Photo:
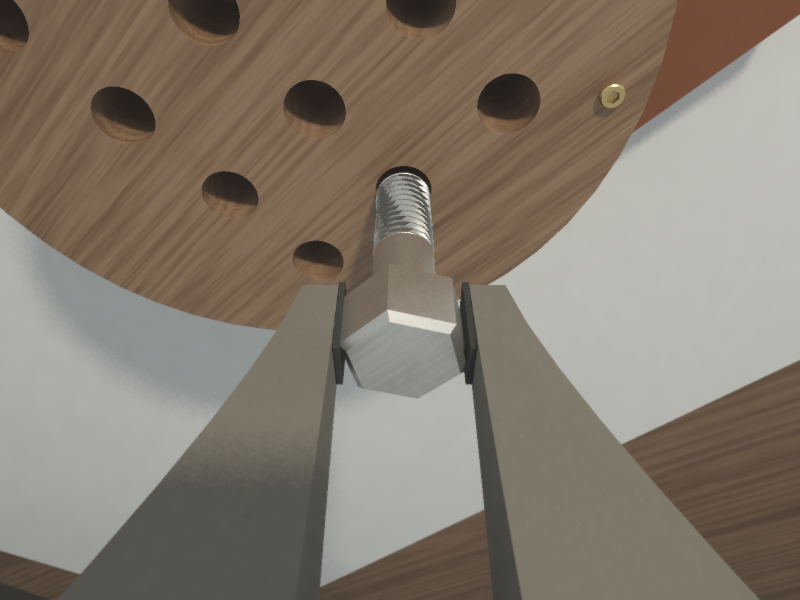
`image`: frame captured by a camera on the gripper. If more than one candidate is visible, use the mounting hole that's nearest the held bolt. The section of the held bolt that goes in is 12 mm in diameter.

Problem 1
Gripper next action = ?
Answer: It's lined up and straight, so push it straight in.
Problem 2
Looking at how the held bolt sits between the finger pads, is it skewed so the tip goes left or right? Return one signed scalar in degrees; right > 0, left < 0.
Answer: 0
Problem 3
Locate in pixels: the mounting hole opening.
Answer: (403, 190)
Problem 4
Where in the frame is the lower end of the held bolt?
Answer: (403, 194)
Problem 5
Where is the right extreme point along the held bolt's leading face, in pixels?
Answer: (429, 194)
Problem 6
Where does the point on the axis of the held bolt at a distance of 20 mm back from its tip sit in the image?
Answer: (403, 251)
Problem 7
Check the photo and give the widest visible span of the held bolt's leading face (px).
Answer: 52
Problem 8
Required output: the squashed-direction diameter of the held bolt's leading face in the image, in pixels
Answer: 44
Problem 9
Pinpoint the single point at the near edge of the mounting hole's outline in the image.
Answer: (403, 165)
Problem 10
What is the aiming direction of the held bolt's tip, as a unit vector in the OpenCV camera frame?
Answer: [0.00, -0.68, 0.74]
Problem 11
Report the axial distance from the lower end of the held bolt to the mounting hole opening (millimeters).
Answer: 1.4
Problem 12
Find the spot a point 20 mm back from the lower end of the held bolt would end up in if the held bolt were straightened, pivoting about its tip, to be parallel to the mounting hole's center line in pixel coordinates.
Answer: (403, 250)
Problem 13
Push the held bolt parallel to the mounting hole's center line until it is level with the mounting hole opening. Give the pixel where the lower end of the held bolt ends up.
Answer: (403, 191)
